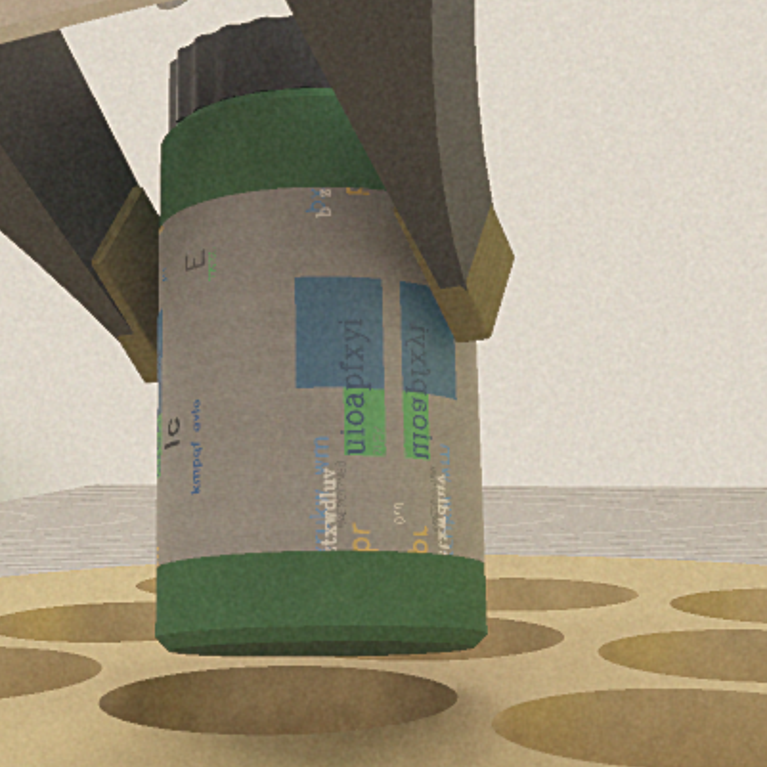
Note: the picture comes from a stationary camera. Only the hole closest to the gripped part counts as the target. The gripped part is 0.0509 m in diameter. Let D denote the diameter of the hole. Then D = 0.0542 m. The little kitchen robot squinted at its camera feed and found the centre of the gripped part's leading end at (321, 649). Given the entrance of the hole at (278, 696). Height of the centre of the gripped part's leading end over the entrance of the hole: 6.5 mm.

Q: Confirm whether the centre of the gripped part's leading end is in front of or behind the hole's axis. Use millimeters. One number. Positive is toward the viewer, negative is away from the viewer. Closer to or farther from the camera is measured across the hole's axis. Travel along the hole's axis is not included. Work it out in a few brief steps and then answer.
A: Lower end at (321, 649), hole at (278, 696)
Gap along the axis ≈ 6.5 mm
Pushed straight in, it lands at (322, 692)
Its miss has a component of 3.7 px away from the viewer
Scale that way ≈ 1.25 px/mm
Offset = 3.7 / 1.25 = 3.0 mm
Answer: -3.0

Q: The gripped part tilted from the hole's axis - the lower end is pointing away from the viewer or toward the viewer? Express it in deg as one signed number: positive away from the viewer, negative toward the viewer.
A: -12
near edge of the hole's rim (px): (276, 735)
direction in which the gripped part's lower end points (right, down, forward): [0.01, 0.97, -0.26]
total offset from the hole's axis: 7.3 mm
